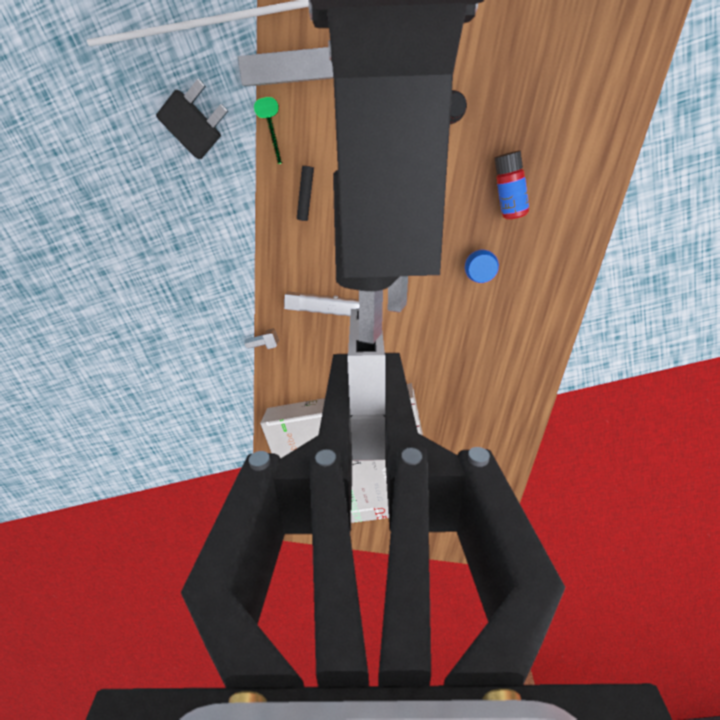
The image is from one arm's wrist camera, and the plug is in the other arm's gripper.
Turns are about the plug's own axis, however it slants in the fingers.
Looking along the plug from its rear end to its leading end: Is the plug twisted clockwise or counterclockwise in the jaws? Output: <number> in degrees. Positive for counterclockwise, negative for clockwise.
-22.6
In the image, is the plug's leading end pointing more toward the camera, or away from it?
Away
